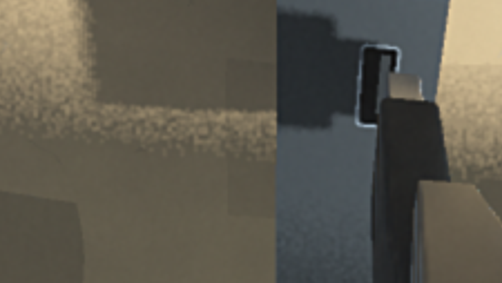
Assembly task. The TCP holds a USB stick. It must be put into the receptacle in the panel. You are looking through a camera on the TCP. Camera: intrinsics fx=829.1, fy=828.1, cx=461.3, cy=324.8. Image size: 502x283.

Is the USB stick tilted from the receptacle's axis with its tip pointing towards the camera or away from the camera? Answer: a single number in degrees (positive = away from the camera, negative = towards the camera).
-1
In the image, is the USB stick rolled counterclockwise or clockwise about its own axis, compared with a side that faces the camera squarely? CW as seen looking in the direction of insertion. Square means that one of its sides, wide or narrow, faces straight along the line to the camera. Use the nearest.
Clockwise
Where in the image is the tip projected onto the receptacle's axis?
(378, 116)
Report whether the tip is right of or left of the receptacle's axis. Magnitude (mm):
Right, 3 mm
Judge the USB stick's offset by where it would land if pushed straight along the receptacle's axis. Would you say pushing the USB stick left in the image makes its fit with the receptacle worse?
No
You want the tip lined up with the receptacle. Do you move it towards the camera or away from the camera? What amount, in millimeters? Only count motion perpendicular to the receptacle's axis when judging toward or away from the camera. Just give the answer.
0 mm
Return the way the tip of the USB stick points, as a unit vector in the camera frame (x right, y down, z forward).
[-0.10, -0.69, 0.72]
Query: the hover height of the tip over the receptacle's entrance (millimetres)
9 mm
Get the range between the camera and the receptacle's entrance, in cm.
13.0 cm
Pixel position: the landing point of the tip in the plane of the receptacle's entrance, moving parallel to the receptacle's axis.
(396, 83)
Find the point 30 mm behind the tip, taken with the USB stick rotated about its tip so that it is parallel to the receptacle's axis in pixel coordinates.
(410, 239)
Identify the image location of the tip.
(399, 111)
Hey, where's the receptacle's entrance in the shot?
(377, 87)
